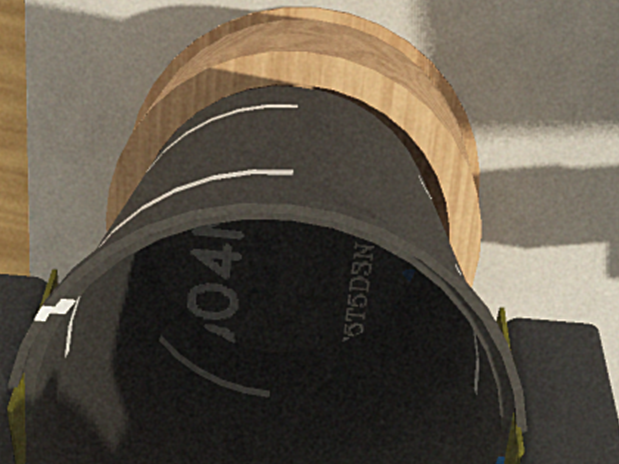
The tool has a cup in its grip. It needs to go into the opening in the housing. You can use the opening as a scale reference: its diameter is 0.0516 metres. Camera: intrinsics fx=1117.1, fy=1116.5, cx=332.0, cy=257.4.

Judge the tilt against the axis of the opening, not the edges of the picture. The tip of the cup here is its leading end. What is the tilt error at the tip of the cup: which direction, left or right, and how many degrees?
Left, 3°

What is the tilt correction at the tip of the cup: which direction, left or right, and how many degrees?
Right, 3°

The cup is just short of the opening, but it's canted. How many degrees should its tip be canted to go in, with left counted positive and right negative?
-3°

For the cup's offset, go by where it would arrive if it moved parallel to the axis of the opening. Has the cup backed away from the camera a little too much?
No

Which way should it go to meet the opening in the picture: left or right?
Right
